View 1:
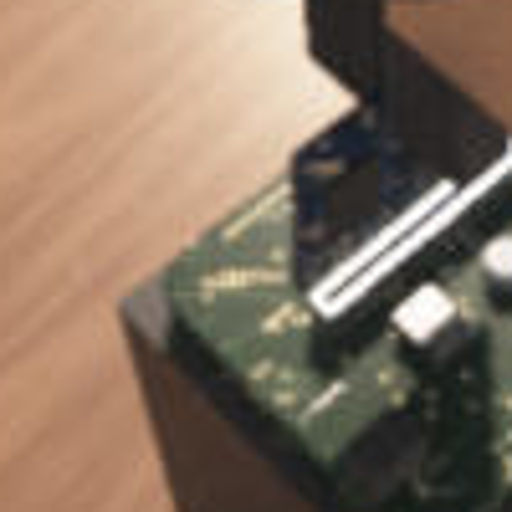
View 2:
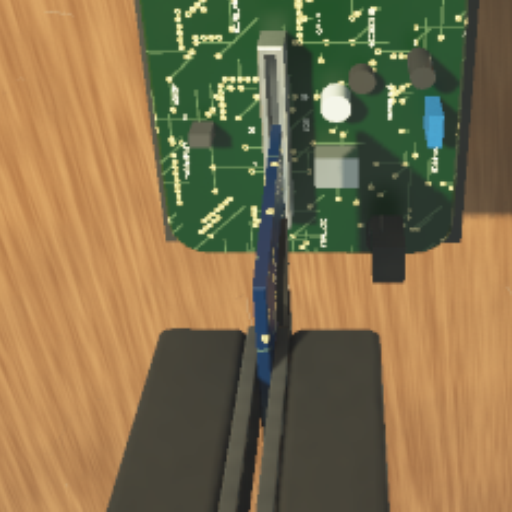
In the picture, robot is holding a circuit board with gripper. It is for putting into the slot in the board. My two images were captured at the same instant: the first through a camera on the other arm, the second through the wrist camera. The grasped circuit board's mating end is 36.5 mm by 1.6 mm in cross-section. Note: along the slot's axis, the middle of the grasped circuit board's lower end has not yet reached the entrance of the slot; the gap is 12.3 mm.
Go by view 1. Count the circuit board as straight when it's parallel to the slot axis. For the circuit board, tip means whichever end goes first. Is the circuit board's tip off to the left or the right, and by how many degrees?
The left, 2.5°
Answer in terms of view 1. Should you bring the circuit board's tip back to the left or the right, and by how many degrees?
The right, 2.5°
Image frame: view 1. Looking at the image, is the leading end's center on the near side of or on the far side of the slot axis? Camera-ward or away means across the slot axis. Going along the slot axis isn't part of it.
Near side
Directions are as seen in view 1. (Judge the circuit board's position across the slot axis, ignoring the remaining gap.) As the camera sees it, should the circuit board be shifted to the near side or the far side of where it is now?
the far side
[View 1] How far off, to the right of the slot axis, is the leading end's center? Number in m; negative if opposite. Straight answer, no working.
-0.0031
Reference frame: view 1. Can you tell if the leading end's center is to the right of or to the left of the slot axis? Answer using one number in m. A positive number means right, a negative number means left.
-0.0031
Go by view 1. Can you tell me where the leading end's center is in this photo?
(398, 211)
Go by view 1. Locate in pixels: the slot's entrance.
(421, 222)
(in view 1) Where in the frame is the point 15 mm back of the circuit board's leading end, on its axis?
(402, 153)
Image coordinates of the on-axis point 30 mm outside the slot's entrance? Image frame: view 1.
(420, 103)
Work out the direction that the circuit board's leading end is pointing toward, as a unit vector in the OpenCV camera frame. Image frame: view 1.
[-0.05, 0.59, 0.81]
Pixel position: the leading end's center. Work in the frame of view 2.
(280, 217)
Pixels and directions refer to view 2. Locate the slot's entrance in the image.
(274, 144)
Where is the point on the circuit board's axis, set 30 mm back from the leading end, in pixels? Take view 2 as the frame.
(268, 376)
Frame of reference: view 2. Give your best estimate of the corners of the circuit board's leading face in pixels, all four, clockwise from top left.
(271, 124), (281, 124), (289, 300), (280, 300)
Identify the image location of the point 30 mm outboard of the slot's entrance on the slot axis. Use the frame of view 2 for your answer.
(253, 269)
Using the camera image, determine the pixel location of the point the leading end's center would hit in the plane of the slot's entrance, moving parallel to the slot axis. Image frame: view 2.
(286, 171)
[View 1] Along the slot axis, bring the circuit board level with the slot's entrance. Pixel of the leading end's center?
(400, 256)
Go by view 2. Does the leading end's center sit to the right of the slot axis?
Yes
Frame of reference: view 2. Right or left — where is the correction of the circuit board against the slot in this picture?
Left
